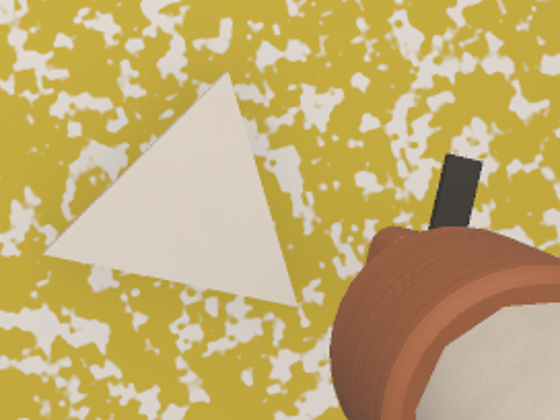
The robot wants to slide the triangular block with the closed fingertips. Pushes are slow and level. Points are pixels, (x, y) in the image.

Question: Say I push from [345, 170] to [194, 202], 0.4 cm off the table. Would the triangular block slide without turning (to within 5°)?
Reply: Yes.
